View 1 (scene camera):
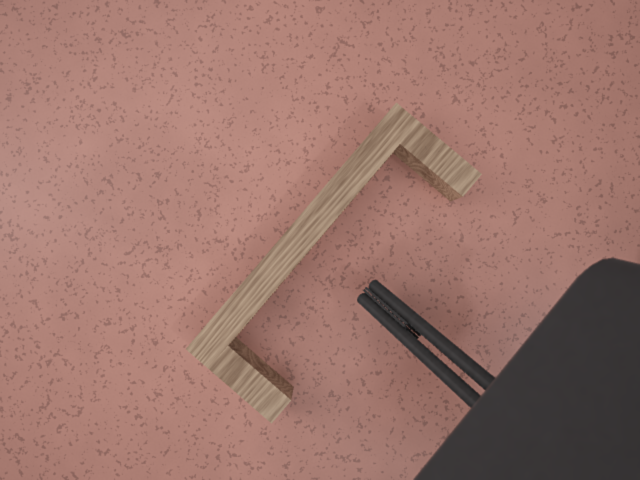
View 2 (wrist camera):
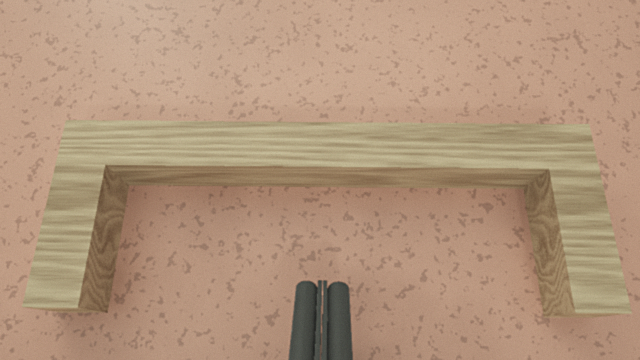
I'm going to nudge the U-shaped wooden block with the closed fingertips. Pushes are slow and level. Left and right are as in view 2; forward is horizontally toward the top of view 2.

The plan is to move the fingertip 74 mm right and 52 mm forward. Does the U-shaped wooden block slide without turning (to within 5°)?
No
